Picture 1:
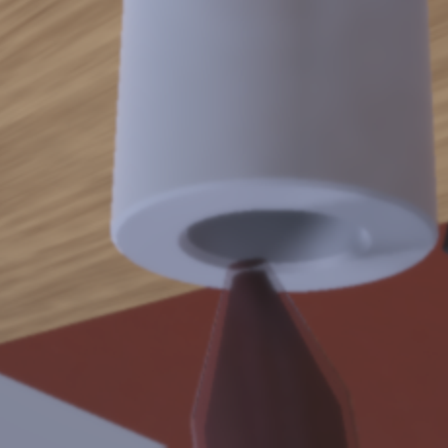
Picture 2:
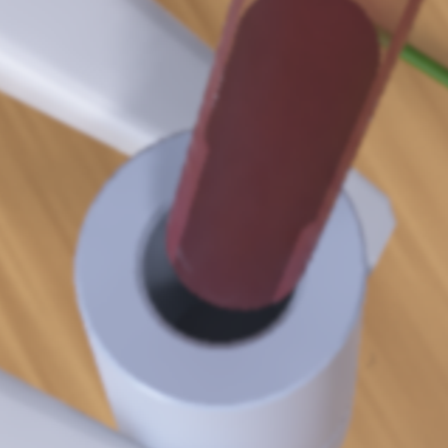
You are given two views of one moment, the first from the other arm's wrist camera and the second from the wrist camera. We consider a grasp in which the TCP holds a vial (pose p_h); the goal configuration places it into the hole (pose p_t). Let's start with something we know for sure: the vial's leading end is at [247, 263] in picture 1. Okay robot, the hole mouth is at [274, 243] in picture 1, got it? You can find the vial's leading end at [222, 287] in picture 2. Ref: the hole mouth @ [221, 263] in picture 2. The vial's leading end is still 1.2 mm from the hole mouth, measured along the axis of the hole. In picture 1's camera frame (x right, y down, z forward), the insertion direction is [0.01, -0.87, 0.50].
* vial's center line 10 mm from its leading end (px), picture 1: [269, 397]
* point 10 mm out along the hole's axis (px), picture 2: [218, 230]
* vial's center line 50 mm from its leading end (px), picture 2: [320, 12]
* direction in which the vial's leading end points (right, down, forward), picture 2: [-0.20, 0.52, 0.83]
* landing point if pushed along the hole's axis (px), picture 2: [222, 291]
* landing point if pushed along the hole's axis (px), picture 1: [247, 248]
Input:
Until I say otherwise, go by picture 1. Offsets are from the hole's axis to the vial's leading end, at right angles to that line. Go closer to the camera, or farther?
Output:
Closer.
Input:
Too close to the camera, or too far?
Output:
Too far.
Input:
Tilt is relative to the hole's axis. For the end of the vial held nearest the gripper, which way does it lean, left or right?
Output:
right
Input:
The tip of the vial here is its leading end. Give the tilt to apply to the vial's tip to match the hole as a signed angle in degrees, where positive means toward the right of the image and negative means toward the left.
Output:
+10°
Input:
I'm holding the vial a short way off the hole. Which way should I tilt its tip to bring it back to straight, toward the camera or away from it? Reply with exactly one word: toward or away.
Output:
away
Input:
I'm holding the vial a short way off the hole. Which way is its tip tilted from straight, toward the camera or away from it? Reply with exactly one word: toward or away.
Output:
toward
